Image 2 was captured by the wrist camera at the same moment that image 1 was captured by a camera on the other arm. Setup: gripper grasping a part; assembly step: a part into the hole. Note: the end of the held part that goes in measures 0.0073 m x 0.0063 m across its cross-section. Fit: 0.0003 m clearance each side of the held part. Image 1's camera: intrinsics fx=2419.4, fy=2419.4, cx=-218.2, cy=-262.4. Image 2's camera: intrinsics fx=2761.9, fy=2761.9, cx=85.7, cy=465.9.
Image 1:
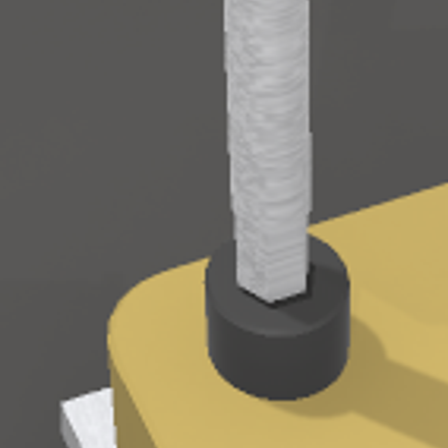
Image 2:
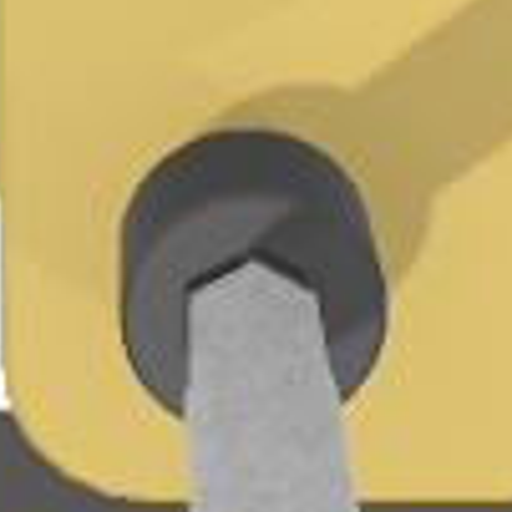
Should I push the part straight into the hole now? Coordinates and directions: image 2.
Yes. It's lined up and straight, so slide it straight in.

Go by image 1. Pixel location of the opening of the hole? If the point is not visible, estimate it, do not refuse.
[276, 277]

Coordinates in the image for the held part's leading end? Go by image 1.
[272, 276]

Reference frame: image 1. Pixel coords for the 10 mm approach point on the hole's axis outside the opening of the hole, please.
[274, 205]

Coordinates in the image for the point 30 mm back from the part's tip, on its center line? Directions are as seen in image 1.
[267, 46]

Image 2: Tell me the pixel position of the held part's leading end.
[251, 325]

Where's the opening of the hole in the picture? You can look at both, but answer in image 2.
[254, 318]

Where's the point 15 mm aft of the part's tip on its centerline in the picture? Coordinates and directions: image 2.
[266, 450]

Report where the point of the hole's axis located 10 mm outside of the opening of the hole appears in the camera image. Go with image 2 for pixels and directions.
[265, 398]

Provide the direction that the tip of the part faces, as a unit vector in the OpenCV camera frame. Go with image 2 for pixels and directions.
[0.01, -0.43, 0.90]

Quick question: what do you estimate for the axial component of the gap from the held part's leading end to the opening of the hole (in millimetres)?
0.2 mm

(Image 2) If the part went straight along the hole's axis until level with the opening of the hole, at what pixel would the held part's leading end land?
[251, 324]

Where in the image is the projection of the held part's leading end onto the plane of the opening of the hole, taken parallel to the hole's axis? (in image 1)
[272, 277]
